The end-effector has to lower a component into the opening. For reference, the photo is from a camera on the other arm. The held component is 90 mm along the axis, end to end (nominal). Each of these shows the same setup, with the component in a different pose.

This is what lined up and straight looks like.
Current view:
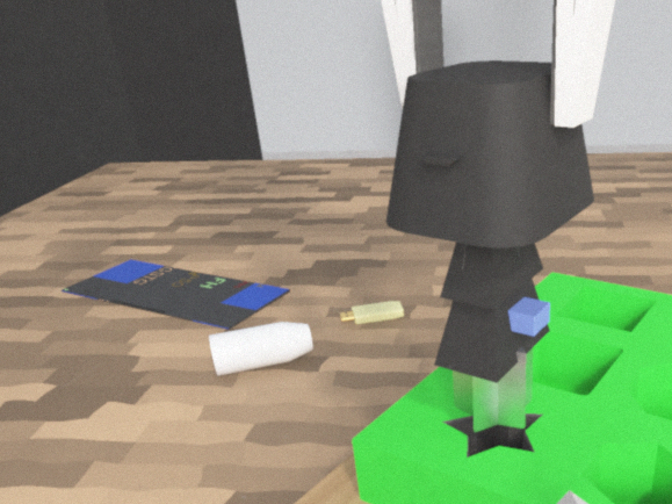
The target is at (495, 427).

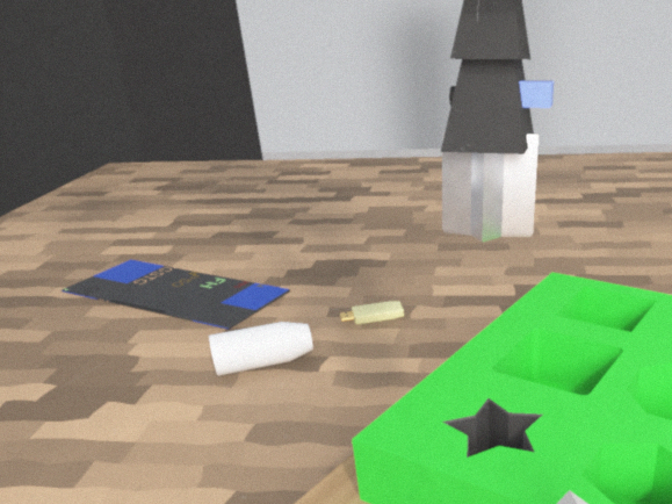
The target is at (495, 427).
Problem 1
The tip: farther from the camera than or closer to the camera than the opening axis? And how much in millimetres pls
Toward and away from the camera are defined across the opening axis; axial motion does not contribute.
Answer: 3 mm farther
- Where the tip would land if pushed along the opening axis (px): (491, 420)
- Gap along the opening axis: 57 mm

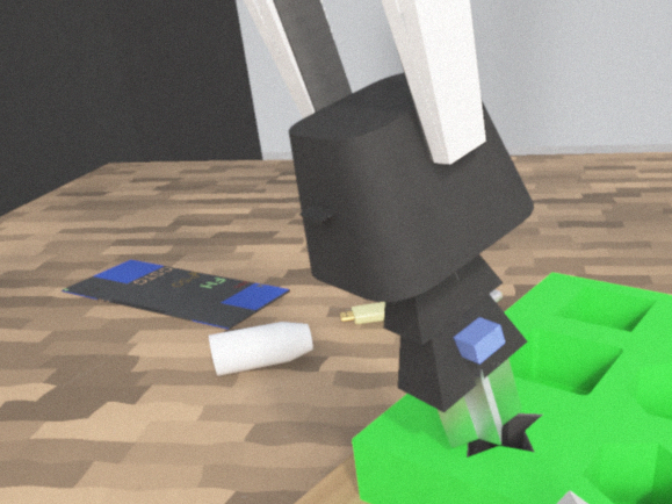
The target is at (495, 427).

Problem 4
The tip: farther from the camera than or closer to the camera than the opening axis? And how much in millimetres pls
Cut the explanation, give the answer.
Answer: 5 mm closer
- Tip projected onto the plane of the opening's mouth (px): (482, 437)
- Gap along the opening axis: 5 mm

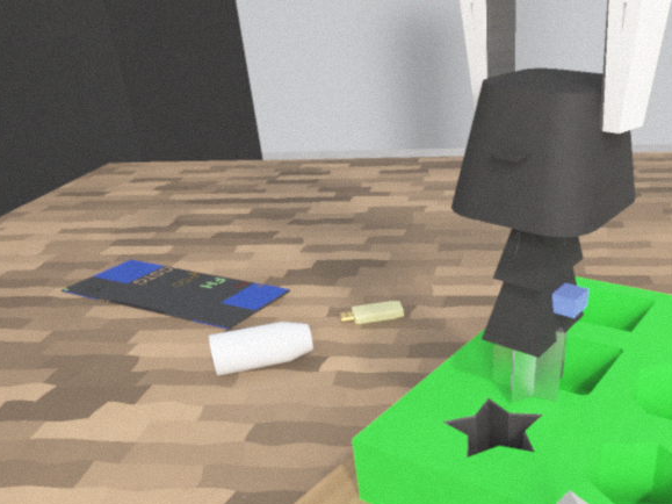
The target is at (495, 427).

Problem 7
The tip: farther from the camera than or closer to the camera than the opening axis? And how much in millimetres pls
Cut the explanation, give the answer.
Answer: 21 mm farther
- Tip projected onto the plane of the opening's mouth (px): (529, 387)
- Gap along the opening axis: 1 mm

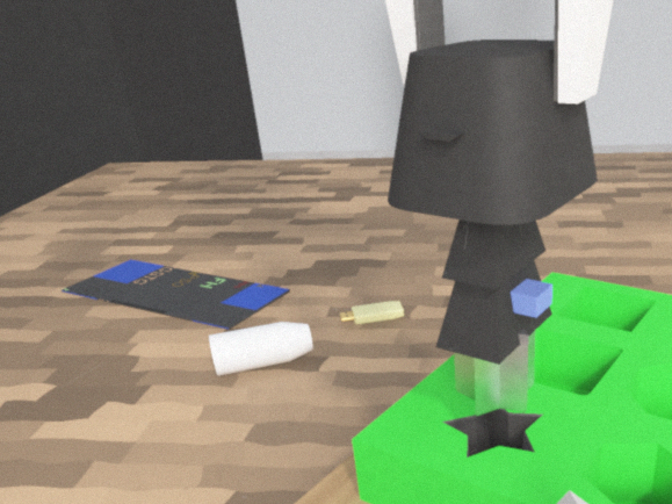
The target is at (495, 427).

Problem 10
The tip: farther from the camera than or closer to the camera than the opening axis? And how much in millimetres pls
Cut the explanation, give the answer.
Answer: 1 mm farther
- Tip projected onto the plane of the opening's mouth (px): (496, 425)
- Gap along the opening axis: 10 mm

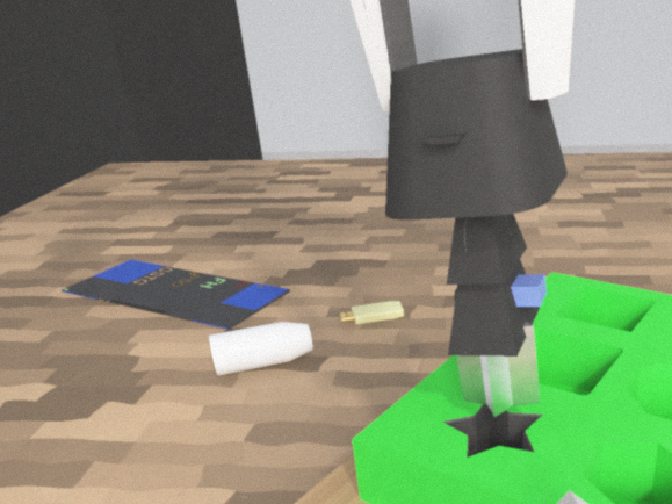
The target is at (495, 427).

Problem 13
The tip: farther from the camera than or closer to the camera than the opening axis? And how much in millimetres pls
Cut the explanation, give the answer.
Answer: 5 mm farther
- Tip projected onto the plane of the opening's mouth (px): (504, 418)
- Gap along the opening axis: 8 mm

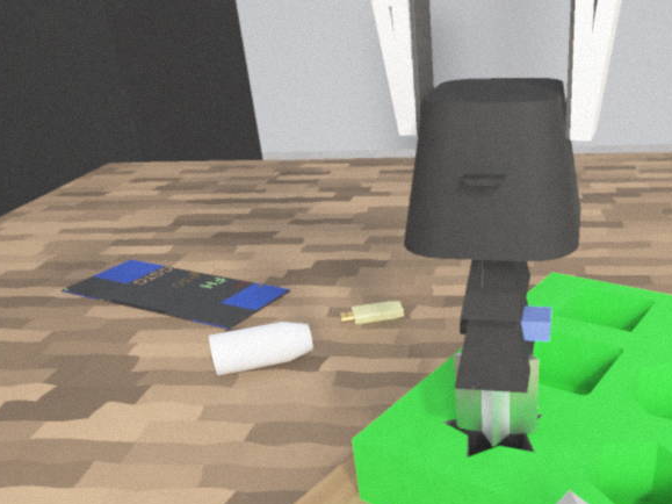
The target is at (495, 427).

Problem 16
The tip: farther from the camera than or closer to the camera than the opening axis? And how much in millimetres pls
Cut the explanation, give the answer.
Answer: 0 mm
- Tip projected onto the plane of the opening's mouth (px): (498, 428)
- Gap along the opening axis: 2 mm
